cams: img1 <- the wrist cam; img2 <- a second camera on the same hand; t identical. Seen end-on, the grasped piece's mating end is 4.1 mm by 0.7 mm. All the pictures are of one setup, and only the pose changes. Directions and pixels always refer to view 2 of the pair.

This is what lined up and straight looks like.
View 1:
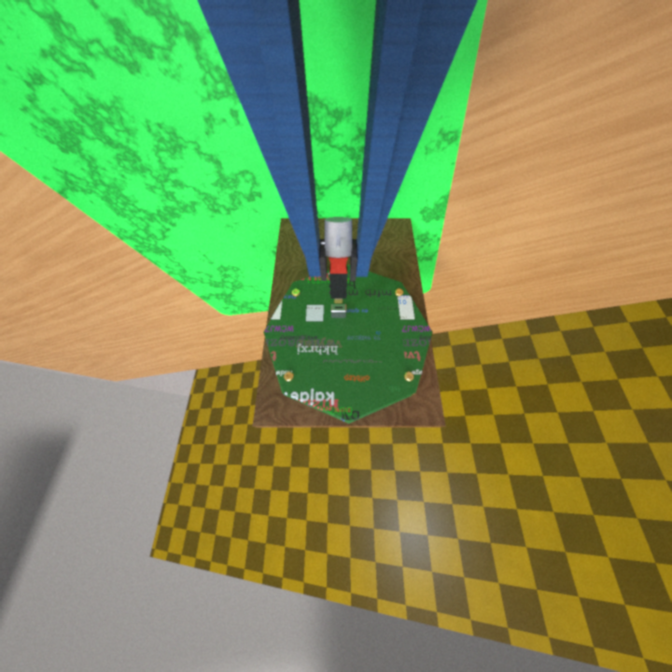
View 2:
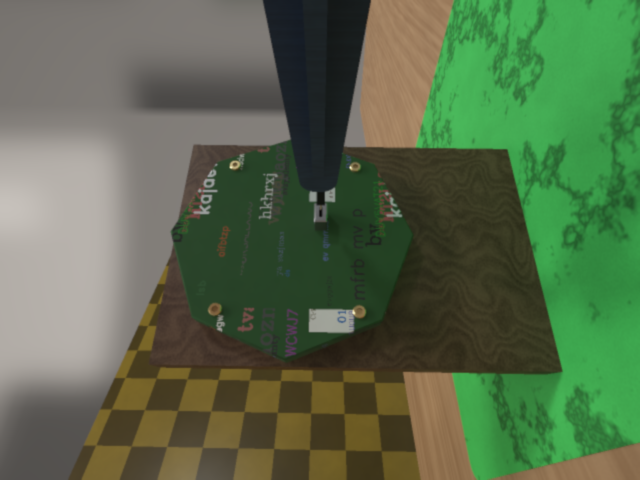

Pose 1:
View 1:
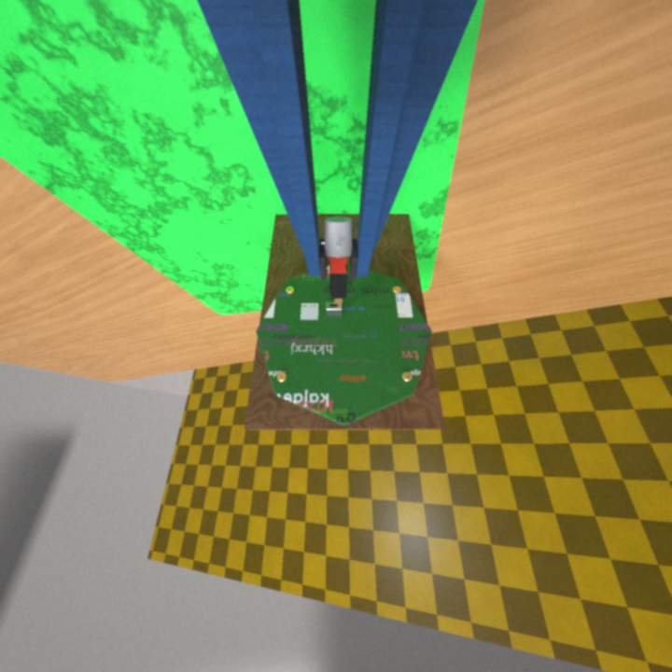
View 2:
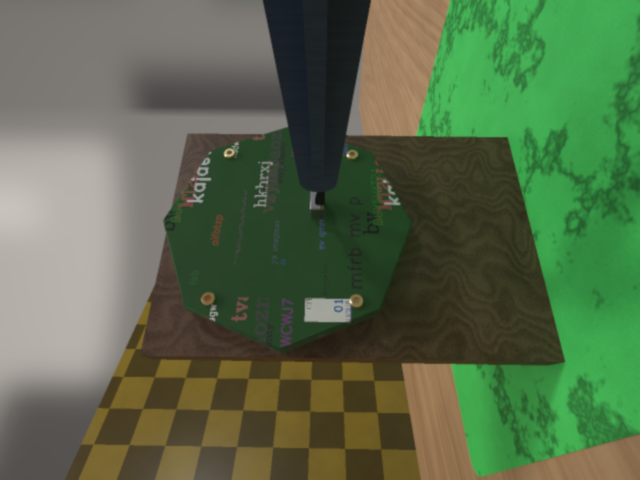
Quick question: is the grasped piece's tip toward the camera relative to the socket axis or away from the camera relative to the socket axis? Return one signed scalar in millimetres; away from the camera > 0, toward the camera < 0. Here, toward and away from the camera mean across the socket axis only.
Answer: -2.5
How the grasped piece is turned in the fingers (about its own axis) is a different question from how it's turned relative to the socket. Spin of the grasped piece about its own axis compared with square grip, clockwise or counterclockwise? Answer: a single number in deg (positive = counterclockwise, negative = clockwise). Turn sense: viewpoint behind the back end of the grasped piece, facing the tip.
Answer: 0
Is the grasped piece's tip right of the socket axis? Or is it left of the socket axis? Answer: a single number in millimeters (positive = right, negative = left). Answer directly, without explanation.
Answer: 1.5
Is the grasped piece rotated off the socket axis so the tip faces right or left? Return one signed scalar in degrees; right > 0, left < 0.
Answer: 0
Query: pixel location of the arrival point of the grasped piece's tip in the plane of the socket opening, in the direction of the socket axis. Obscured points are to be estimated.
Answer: (320, 205)
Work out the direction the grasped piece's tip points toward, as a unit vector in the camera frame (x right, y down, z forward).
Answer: [0.00, 0.42, 0.91]
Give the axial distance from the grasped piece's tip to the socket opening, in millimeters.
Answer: 0.2 mm

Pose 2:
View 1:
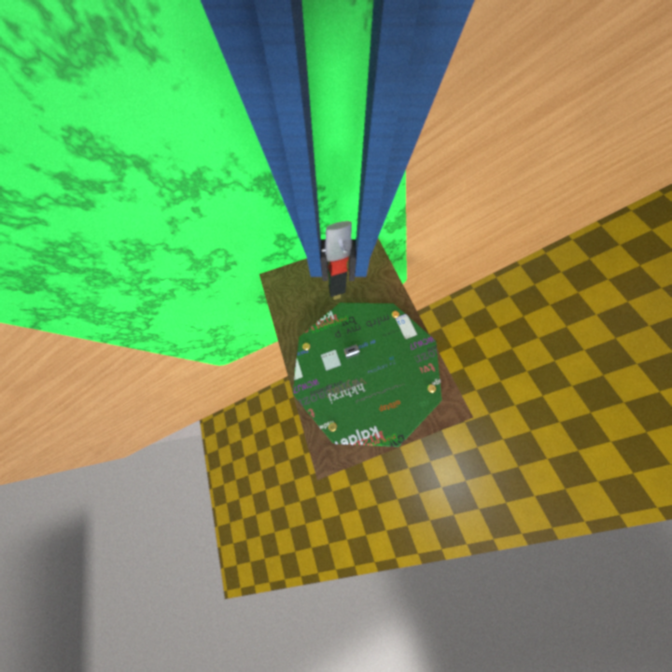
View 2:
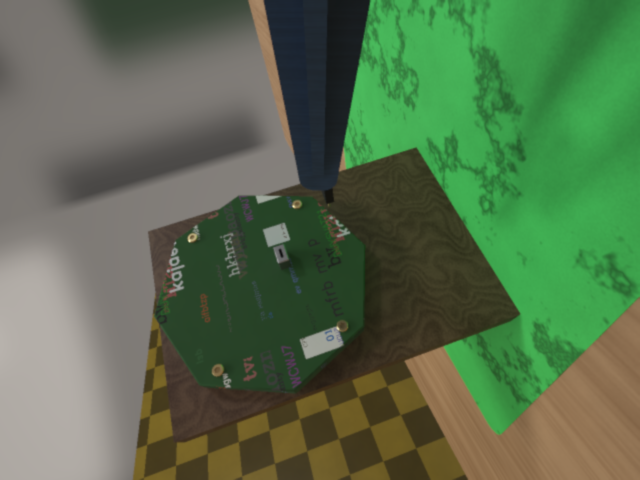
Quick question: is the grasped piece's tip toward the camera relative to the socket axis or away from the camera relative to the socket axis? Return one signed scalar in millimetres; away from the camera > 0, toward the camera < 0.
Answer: 2.1
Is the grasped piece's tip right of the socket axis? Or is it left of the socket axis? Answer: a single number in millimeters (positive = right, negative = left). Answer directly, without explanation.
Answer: 22.7
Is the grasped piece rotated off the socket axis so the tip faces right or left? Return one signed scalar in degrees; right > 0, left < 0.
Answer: 2
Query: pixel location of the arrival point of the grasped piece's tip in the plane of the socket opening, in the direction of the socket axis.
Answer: (331, 237)
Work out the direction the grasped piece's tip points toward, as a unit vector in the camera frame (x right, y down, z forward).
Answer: [0.10, 0.41, 0.91]
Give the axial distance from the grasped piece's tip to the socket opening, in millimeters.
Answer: 26.9 mm

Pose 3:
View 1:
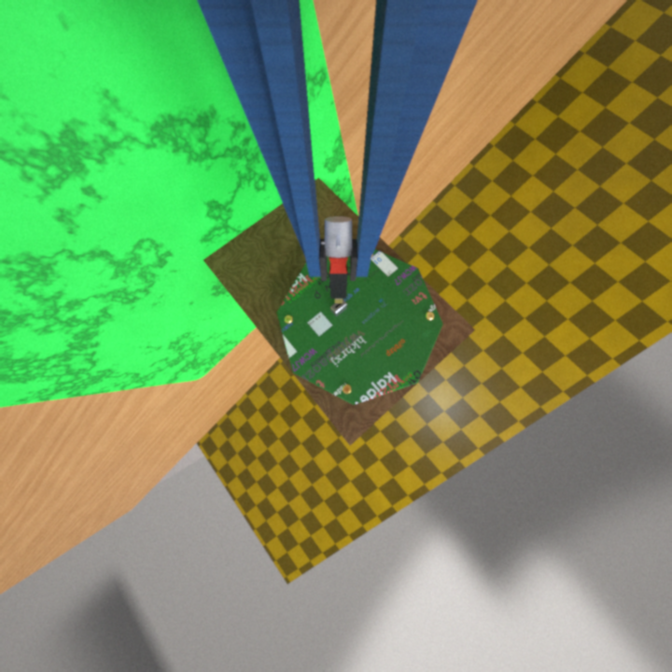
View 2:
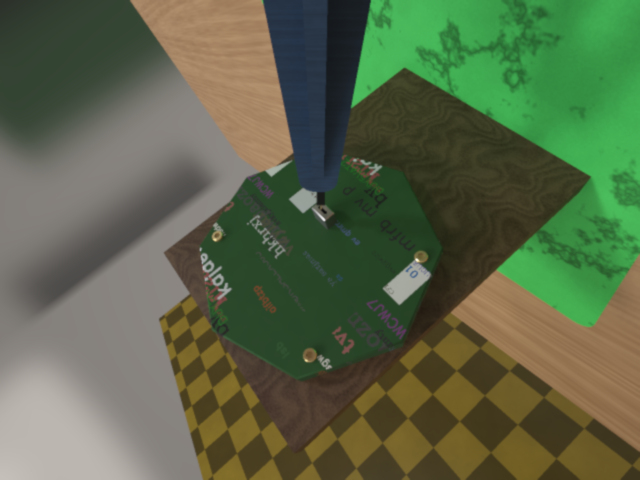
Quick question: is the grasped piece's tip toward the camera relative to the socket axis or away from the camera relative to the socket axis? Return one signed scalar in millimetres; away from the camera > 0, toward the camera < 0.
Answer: -0.2
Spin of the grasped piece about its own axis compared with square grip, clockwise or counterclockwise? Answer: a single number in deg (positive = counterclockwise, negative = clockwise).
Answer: 0
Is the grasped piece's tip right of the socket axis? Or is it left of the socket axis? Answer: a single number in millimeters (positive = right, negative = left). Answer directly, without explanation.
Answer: 0.0
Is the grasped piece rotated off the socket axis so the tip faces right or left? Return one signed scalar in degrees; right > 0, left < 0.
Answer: -10
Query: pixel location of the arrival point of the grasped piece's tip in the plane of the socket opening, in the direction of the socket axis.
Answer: (322, 210)
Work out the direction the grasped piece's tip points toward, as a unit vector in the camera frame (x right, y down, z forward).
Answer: [0.00, 0.42, 0.91]
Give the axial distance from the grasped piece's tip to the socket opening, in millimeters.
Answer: 3.8 mm
